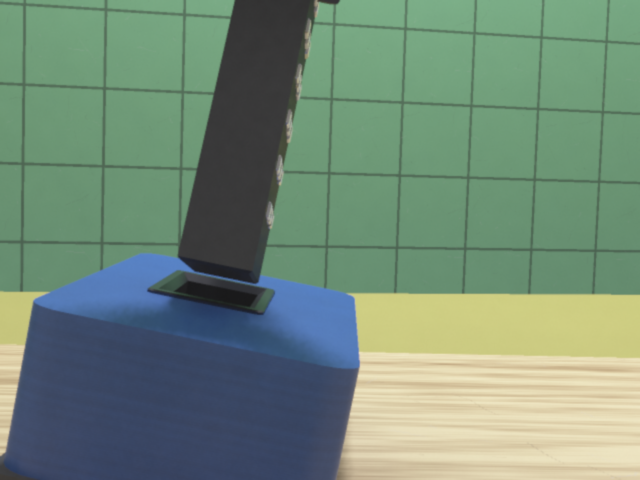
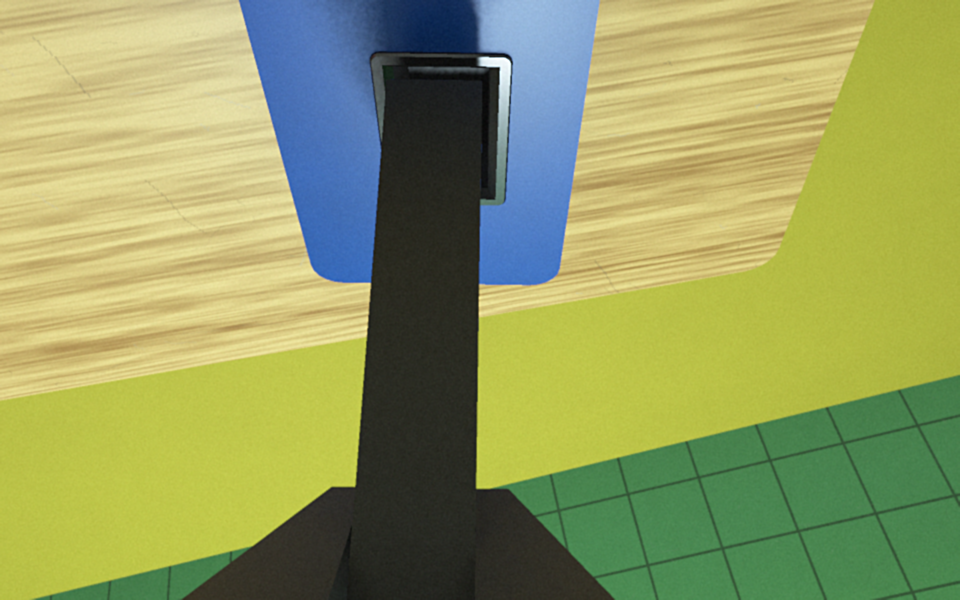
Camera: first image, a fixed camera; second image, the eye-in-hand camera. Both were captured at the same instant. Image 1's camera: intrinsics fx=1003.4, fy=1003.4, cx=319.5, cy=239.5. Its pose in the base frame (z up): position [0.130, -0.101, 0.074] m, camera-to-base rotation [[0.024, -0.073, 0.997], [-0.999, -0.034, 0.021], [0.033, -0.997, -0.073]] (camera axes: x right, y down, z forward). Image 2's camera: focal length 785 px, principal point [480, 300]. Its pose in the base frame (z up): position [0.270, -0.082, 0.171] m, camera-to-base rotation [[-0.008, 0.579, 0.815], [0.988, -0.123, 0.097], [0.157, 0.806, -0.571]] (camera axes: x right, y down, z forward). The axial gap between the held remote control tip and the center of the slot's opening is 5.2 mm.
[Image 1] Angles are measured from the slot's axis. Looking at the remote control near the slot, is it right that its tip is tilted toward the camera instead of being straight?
Yes
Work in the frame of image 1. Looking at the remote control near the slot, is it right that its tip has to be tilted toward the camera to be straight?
No
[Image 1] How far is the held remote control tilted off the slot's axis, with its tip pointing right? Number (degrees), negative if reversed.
-1.2
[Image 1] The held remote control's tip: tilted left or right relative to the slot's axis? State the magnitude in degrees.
Left, 1.2 degrees
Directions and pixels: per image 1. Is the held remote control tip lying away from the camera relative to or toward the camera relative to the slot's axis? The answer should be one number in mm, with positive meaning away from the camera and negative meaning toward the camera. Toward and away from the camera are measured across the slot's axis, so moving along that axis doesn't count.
-7.2
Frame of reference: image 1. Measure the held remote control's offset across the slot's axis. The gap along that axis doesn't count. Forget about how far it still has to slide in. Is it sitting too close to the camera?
Yes
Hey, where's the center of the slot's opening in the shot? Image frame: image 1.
[216, 288]
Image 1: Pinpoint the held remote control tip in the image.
[220, 272]
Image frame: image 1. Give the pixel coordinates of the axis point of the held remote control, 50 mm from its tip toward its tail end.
[260, 86]
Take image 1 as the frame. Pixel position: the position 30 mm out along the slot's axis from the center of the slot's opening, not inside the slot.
[238, 176]
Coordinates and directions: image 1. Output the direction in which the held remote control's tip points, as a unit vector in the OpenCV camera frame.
[-0.20, 0.97, -0.12]
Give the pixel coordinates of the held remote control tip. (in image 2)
[438, 130]
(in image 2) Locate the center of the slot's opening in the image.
[443, 138]
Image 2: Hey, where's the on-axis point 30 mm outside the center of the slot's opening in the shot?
[438, 242]
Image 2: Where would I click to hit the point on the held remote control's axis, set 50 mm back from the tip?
[428, 352]
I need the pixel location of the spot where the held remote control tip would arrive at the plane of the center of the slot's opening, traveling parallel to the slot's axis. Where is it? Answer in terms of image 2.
[439, 113]
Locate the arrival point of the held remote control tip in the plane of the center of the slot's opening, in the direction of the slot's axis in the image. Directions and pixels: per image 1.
[216, 292]
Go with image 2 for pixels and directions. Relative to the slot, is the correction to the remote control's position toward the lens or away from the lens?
Away from the lens
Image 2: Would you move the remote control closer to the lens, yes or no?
No
